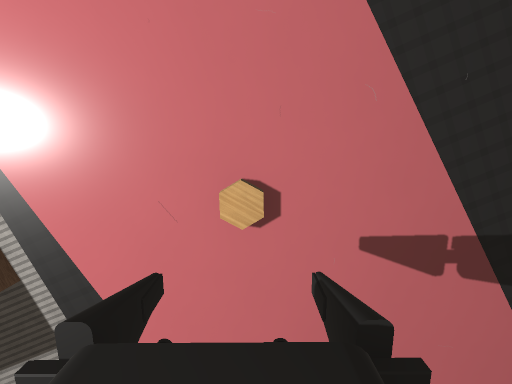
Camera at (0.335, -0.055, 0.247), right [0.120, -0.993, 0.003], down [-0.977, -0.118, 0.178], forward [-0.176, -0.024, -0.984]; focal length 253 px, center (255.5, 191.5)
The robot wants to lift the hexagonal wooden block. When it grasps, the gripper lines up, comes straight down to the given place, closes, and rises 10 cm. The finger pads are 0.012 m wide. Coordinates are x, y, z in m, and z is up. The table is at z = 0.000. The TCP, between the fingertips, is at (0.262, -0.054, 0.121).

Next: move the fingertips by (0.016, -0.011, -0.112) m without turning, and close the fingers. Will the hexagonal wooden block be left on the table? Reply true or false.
false
